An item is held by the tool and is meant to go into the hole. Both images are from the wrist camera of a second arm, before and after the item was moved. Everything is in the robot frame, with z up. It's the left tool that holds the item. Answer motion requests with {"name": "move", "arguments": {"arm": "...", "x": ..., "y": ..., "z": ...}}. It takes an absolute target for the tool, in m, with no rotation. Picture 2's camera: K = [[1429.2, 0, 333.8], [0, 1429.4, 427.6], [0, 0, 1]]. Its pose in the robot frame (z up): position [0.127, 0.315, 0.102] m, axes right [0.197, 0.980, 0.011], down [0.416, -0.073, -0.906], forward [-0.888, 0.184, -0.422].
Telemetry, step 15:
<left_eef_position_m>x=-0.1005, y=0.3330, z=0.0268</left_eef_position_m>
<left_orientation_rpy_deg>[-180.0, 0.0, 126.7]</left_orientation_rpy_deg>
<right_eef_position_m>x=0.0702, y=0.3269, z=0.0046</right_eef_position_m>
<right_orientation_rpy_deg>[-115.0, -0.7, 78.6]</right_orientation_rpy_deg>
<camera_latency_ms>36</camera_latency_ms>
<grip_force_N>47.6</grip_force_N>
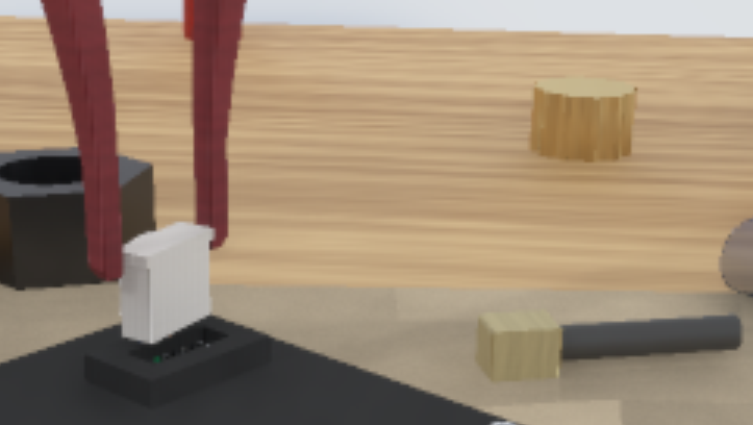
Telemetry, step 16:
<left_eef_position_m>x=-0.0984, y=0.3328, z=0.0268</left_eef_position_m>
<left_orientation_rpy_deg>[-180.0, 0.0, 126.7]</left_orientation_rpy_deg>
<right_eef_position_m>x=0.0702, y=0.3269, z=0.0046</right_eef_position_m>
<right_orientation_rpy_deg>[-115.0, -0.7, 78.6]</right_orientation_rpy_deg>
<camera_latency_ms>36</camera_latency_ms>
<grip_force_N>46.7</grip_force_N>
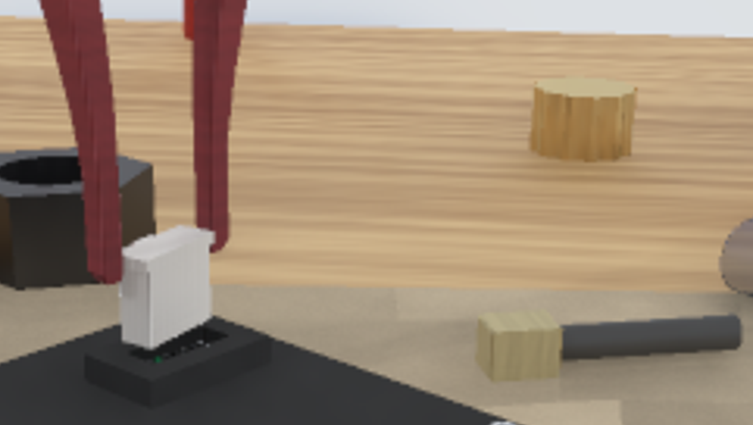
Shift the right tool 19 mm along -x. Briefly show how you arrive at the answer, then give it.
Now at x=0.0702, y=0.3269, z=0.0046
Move by x=-0.0190, y=0.0000, z=0.0000
x: 0.0702 - 0.0190 = 0.0512
y: 0.3269 + 0.0000 = 0.3269
z: 0.0046 + 0.0000 = 0.0046
Answer: {"name": "move", "arguments": {"arm": "right", "x": 0.0512, "y": 0.3269, "z": 0.0046}}
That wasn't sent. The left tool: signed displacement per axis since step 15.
x=0.0021, y=-0.0002, z=0.0000
